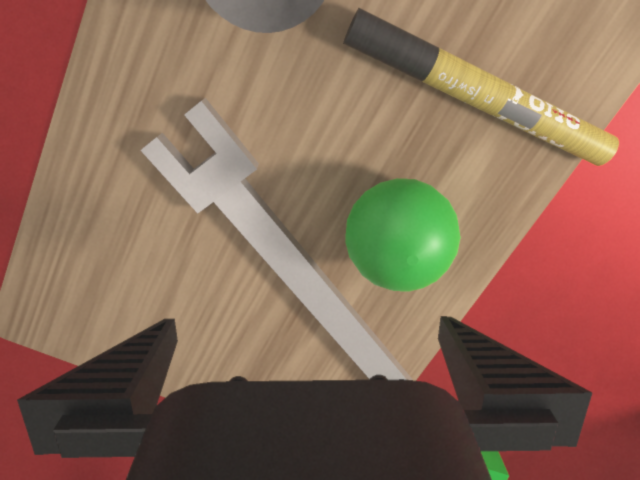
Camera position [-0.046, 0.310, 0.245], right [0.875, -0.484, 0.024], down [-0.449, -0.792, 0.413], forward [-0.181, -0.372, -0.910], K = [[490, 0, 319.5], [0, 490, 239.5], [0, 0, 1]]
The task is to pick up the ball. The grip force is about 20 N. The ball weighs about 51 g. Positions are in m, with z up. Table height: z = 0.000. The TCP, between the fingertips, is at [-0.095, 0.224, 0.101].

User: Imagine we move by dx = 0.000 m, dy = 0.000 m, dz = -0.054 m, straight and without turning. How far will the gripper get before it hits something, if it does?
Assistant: About 0.048 m

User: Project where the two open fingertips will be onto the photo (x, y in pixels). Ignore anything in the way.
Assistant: [205, 260] and [409, 259]

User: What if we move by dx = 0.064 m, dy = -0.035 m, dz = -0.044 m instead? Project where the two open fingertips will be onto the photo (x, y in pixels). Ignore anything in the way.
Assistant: [369, 268] and [579, 266]

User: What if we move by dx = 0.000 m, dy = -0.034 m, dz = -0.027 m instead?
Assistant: [239, 351] and [454, 349]

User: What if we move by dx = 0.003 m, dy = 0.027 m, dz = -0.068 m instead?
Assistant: [182, 196] and [385, 195]

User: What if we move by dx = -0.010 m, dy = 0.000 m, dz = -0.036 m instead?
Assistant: [177, 290] and [396, 288]

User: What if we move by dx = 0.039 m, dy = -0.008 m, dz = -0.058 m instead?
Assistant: [289, 231] and [492, 230]

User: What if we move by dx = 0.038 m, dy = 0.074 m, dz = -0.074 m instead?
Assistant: [189, 59] and [410, 60]

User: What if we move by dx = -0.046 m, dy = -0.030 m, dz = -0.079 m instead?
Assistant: [174, 321] and [346, 319]

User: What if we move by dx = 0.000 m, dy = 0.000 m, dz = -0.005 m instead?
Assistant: [178, 321] and [435, 319]
